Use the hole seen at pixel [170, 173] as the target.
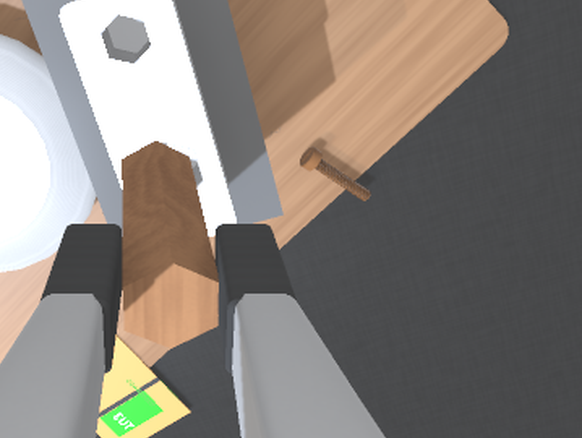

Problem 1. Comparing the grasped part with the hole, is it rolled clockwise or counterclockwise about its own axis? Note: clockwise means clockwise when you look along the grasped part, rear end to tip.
clockwise
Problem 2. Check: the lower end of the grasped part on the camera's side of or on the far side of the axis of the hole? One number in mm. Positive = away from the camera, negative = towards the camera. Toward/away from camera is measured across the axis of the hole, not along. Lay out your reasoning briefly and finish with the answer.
Tip at (156, 174), hole at (170, 173)
Gap along the axis ≈ 38.4 mm
Pushed straight in, it lands at (158, 122)
Its miss has a component of 50.7 px towards the camera
Scale that way ≈ 3.17 px/mm
Offset = 50.7 / 3.17 = 16.0 mm
So: -16.0
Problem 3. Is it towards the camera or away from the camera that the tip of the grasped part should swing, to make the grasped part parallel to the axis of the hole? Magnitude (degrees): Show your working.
If it were straight, the grasped part would be seen about 23° from end-on
It's seen about 29° from end-on
Its rear end leans 29 - 23 = 6° away from the camera, so its tip points towards the camera
So: away, 6°
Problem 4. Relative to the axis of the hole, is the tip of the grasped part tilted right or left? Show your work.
Tip at (156, 174)
30 mm back along its center line: (165, 255)
If it were straight, that would be at (152, 241)
The difference has a component of 13.1 px right
At about 5.57 px/mm, that's 13.1 / 5.57 = 2.4 mm
Its rear end leans asin(2.4 / 30) = 5° that way, so its tip points left
So: left
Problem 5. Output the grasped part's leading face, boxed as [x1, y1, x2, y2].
[122, 142, 189, 205]
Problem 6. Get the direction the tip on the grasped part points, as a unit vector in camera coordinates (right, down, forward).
[-0.08, -0.44, 0.90]
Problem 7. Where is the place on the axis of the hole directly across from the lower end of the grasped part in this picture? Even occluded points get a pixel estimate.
(170, 237)
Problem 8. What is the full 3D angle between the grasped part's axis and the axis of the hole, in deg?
7°
